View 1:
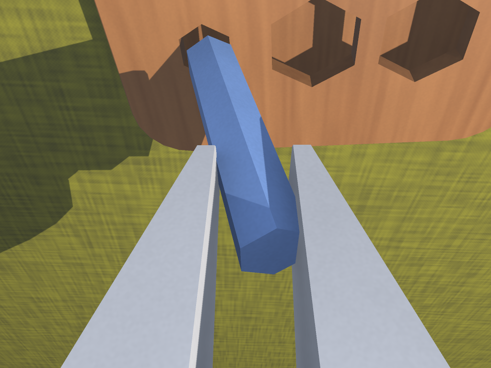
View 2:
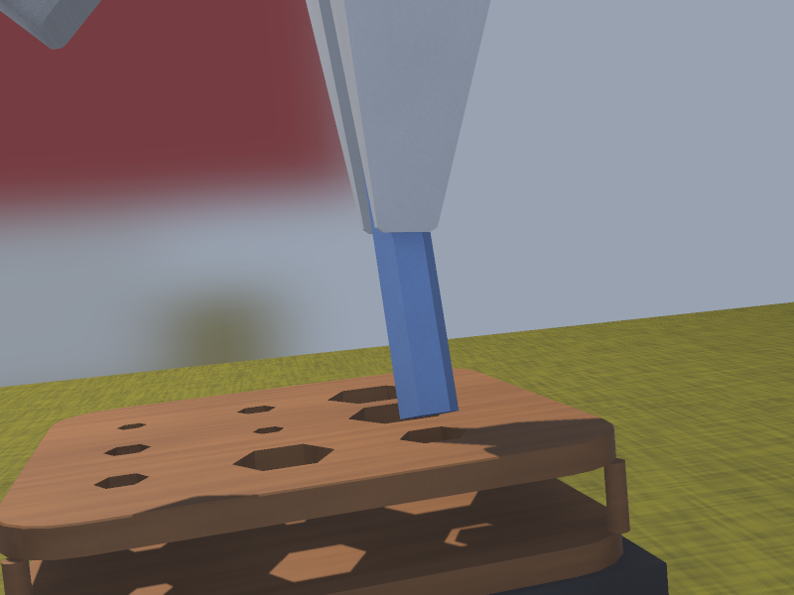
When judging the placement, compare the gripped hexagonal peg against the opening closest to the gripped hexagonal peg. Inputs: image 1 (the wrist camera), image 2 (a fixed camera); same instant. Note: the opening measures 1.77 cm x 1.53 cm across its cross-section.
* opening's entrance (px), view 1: (205, 51)
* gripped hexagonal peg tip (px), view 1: (209, 59)
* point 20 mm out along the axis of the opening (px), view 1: (200, 89)
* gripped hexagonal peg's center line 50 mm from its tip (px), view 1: (248, 174)
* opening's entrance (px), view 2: (433, 434)
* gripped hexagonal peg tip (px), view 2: (429, 415)
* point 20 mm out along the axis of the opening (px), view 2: (426, 355)
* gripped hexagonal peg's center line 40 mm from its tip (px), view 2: (405, 260)
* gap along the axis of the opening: 0.0047 m
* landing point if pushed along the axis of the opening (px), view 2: (431, 433)
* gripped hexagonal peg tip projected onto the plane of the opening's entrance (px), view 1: (210, 51)
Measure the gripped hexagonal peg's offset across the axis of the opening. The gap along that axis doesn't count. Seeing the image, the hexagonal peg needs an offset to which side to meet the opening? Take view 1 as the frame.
The left
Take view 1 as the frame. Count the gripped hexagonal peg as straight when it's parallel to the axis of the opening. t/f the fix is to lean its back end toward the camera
false
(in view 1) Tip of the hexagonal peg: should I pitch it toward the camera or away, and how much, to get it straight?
Toward, 4°
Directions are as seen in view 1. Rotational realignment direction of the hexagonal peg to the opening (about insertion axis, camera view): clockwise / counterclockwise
counterclockwise
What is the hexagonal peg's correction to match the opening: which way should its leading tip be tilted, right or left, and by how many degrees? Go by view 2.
Left, 4 degrees
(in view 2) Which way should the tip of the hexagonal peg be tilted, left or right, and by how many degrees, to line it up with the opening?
Left, 4 degrees
